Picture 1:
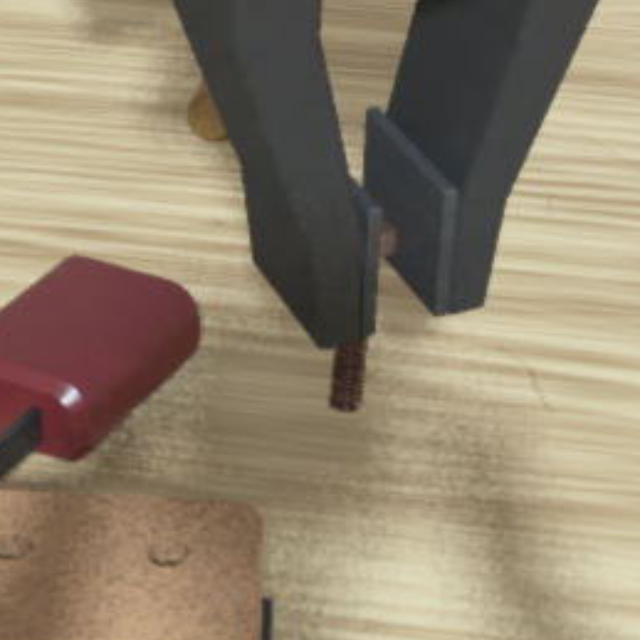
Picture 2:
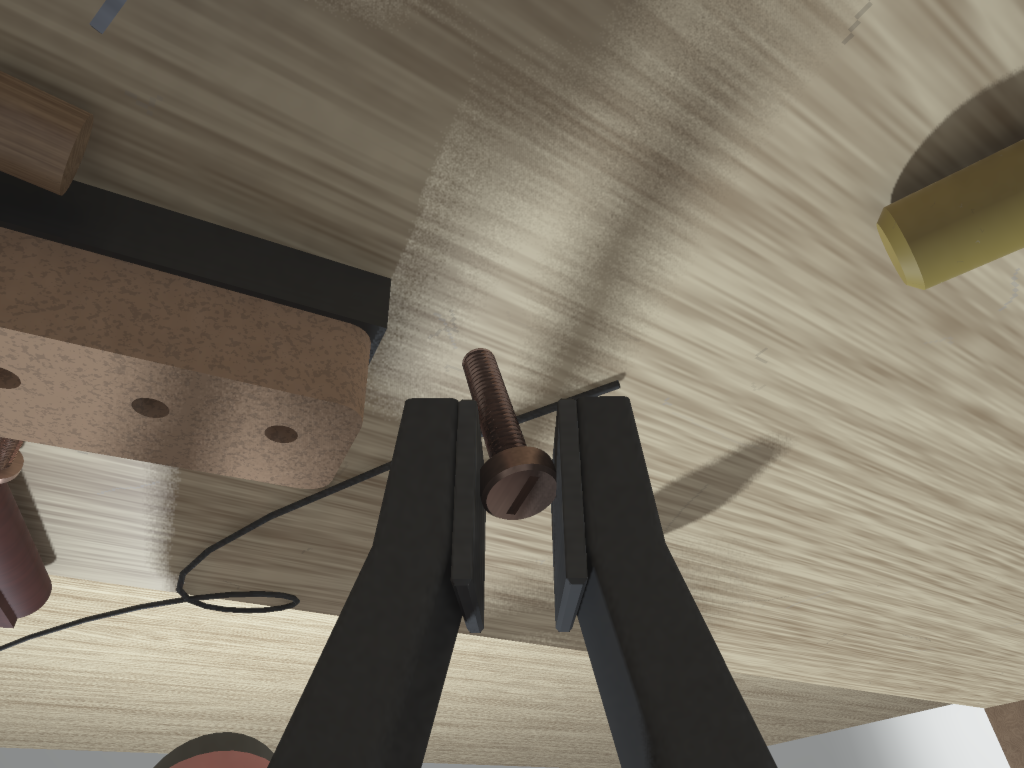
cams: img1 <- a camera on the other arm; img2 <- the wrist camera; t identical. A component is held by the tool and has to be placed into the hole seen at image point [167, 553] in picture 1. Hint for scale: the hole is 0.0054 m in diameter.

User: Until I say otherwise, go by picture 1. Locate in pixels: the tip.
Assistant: (344, 407)

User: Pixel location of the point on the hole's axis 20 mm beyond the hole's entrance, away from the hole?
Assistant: (165, 423)

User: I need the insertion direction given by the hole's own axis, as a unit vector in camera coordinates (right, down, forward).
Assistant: [-0.03, 0.83, 0.55]

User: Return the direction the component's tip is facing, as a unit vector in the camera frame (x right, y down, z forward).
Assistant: [-0.10, 0.95, 0.31]

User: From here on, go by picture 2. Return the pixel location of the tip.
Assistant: (478, 360)

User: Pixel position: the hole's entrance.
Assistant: (281, 434)

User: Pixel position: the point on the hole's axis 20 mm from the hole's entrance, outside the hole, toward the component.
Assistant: (260, 544)

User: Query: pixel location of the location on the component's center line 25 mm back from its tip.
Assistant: (519, 486)

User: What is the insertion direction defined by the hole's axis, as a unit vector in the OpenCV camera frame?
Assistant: [-0.06, -0.80, 0.60]

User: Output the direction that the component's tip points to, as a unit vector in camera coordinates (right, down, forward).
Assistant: [-0.23, -0.63, 0.74]

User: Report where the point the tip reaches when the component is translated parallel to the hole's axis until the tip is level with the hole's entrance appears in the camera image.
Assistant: (478, 351)

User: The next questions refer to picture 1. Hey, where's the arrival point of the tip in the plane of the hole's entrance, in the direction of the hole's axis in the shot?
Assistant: (343, 418)

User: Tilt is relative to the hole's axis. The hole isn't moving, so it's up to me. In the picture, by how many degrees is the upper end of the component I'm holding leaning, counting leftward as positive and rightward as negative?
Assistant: -4°

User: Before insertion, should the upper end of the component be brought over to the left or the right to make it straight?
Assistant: left

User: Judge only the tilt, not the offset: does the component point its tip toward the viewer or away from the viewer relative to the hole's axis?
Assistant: Toward

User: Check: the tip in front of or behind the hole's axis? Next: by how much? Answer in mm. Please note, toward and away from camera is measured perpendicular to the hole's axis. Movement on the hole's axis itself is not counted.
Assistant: Behind, 31.6 mm

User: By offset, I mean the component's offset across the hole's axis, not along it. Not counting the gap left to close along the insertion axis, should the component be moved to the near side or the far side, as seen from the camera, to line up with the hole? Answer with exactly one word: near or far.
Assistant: near
